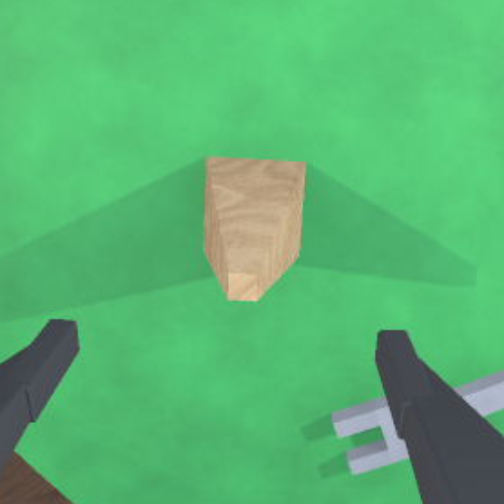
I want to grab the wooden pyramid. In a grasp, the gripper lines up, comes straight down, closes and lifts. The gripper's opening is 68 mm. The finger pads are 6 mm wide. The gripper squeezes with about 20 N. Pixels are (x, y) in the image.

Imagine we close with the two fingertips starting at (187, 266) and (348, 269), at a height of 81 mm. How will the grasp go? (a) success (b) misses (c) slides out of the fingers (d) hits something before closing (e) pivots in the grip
a
